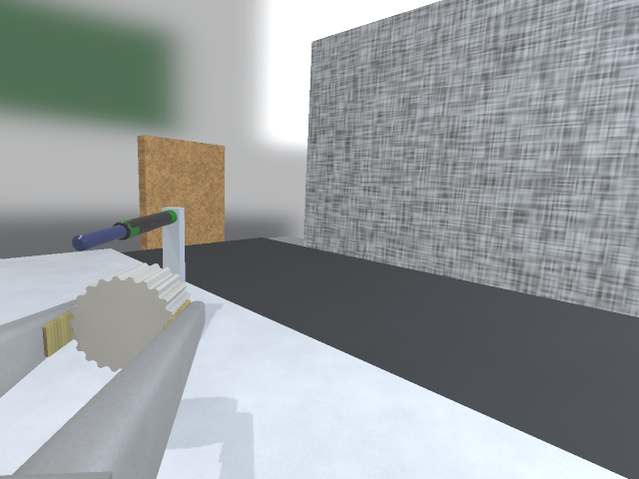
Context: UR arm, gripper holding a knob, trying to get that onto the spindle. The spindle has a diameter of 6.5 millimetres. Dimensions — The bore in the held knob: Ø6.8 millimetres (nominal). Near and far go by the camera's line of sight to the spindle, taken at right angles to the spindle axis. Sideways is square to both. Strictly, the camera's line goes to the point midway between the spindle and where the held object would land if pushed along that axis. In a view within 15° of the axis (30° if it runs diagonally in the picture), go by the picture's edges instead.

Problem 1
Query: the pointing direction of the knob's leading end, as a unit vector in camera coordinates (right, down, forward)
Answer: [-0.10, -0.11, 0.99]
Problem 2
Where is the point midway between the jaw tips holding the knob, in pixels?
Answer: [141, 311]
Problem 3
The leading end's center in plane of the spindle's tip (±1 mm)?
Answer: Yes
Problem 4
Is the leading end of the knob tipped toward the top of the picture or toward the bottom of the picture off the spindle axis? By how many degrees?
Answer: Down, 2°
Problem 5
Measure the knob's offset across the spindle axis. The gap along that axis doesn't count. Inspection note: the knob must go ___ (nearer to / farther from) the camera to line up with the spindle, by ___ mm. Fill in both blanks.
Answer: Farther from, 11 mm
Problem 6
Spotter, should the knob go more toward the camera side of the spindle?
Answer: No
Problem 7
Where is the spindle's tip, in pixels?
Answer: [78, 243]
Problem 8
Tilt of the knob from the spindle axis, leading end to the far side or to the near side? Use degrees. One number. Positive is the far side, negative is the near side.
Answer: +1
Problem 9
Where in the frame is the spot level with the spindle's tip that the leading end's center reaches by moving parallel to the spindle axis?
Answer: [150, 302]
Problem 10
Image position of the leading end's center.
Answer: [149, 303]
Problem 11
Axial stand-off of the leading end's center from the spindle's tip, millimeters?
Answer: 1 mm
